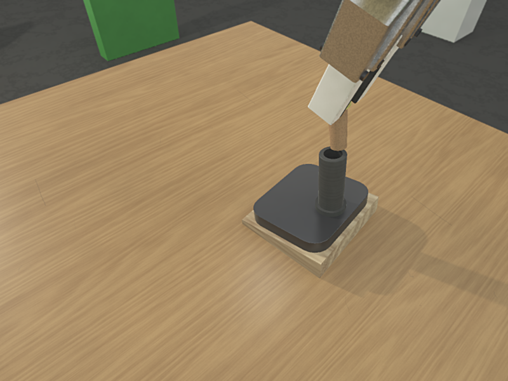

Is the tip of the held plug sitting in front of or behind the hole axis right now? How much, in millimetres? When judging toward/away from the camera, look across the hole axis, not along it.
3.8 mm behind

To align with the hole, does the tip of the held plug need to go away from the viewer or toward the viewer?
Toward

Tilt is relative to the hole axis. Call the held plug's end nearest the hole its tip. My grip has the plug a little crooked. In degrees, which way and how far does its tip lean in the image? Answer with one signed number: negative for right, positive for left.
-4°

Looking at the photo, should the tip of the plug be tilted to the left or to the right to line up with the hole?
To the left.

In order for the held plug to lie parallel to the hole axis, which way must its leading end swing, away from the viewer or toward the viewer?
Away

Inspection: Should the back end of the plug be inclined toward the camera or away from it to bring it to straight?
The back end should be inclined 6° toward the camera.
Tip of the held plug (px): [338, 146]
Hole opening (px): [333, 153]
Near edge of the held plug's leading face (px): [338, 150]
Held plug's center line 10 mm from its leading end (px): [338, 132]
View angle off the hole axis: 55 degrees
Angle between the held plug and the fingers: 33 degrees
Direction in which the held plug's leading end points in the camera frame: [0.16, 0.82, 0.55]
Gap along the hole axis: 2.5 mm
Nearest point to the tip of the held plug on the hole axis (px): [333, 150]
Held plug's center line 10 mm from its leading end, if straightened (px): [339, 132]
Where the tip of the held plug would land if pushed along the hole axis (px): [338, 150]
